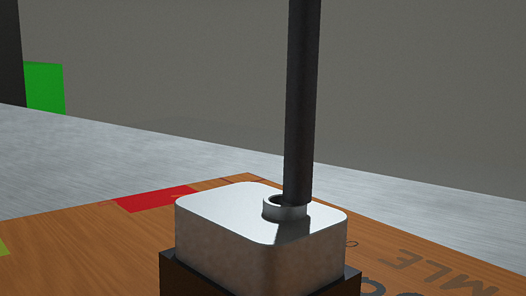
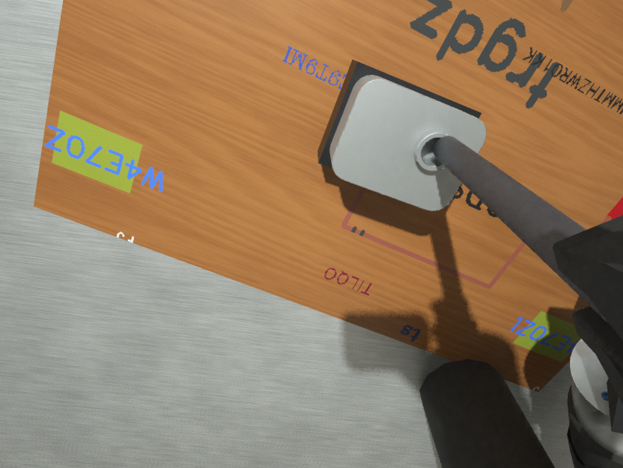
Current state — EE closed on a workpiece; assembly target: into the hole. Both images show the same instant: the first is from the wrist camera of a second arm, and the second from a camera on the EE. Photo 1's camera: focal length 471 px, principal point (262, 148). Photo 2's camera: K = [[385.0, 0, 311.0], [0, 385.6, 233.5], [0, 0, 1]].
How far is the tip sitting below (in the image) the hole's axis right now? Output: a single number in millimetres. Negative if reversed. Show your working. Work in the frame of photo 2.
Tip at (446, 148), hole at (436, 152)
Gap along the axis ≈ 0.2 mm
Pushed straight in, it lands at (446, 148)
Its miss has a component of 3.8 px toward the top of the picture
Scale that way ≈ 1.94 px/mm
Offset = 3.8 / 1.94 = 2.0 mm
Answer: -2.0
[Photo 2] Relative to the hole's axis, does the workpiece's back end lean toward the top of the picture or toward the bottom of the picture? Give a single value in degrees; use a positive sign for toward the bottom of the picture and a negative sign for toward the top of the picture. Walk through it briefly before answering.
Tip at (446, 148)
50 mm back along its center line: (485, 180)
If it were straight, that would be at (485, 179)
The difference has a component of 1.3 px toward the bottom of the picture
At about 2.44 px/mm, that's 1.3 / 2.44 = 0.5 mm
Its back end leans asin(0.5 / 50) = 1° that way, so its tip points toward the top of the picture
Answer: 1
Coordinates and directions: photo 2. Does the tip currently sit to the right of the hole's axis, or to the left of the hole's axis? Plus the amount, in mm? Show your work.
Tip at (446, 148), hole at (436, 152)
Gap along the axis ≈ 0.2 mm
Pushed straight in, it lands at (446, 148)
Its miss has a component of 9.7 px to the right
Scale that way ≈ 1.93 px/mm
Offset = 9.7 / 1.93 = 5.0 mm
Answer: 5.0 mm right
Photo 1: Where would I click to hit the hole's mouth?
(285, 199)
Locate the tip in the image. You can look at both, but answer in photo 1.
(296, 199)
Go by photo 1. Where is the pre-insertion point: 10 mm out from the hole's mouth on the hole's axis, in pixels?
(285, 178)
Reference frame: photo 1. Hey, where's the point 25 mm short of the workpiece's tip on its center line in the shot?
(299, 146)
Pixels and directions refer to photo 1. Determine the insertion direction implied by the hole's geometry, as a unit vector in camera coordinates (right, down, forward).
[-0.03, 0.97, 0.23]
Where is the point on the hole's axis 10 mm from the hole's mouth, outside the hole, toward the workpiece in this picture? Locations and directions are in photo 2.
(441, 157)
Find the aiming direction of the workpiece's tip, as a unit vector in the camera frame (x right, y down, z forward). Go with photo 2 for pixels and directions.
[0.00, -0.45, 0.89]
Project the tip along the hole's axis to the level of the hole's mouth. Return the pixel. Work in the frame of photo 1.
(296, 200)
